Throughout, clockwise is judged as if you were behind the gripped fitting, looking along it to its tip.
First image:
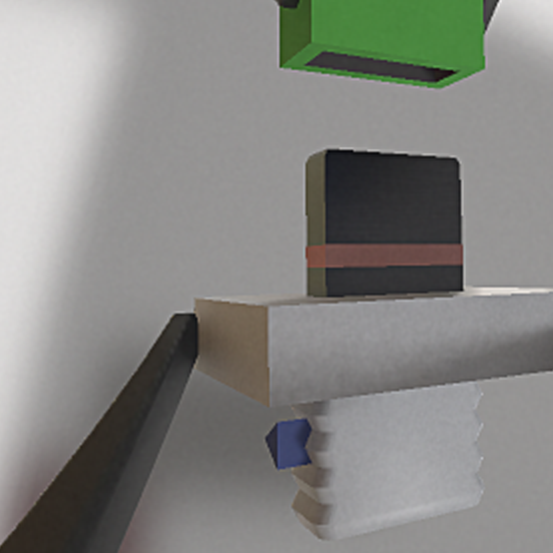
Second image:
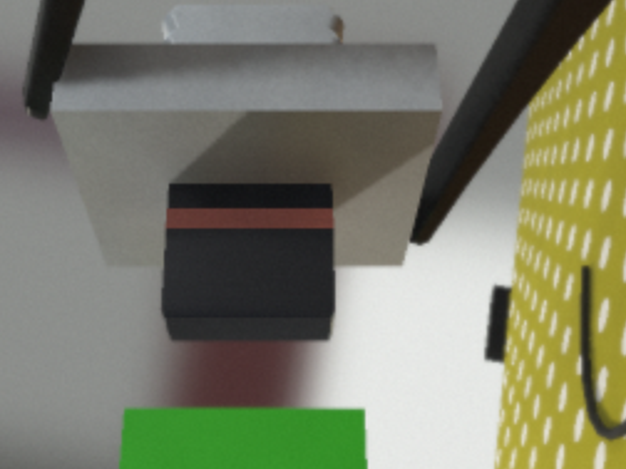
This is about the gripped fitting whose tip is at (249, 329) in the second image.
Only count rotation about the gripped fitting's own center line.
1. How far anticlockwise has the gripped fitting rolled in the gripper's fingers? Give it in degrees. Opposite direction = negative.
-29.7
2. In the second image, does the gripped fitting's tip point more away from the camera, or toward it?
Toward
